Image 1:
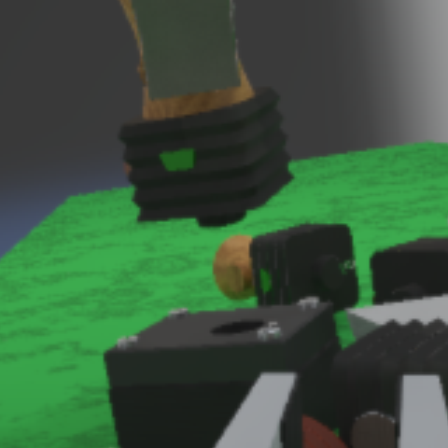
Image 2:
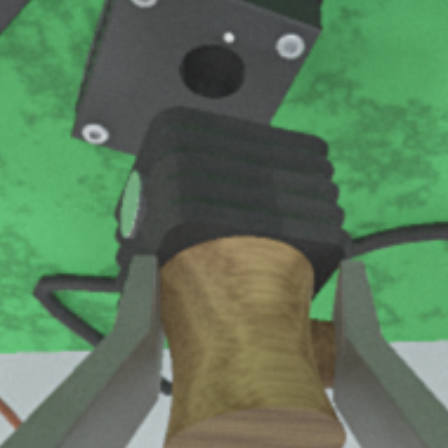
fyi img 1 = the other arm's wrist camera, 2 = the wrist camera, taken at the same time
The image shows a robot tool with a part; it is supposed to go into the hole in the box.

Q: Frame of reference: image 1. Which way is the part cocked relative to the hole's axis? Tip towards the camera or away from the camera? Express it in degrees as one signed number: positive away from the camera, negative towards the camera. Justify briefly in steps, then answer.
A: If it were straight, the part would be seen about 84° from end-on
It's seen about 76° from end-on
Its back end leans 84 - 76 = 8° towards the camera, so its tip points away from the camera
So: +8
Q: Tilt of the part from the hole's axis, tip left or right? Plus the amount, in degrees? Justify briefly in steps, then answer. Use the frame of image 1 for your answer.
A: Tip at (222, 221)
30 mm back along its center line: (200, 115)
If it were straight, that would be at (206, 113)
The difference has a component of 6.0 px left
At about 3.69 px/mm, that's 6.0 / 3.69 = 1.6 mm
Its back end leans asin(1.6 / 30) = 3° that way, so its tip points right
So: 3° right
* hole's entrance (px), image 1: (237, 327)
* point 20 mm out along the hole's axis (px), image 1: (226, 257)
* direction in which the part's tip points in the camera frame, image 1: [0.17, 0.94, 0.30]
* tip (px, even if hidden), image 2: (216, 161)
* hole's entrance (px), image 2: (212, 72)
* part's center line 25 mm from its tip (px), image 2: (228, 255)
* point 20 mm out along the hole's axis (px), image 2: (208, 129)
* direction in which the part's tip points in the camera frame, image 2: [-0.13, -0.79, 0.60]
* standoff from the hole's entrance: 30.5 mm
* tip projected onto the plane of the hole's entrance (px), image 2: (221, 71)
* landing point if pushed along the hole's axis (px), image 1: (239, 328)
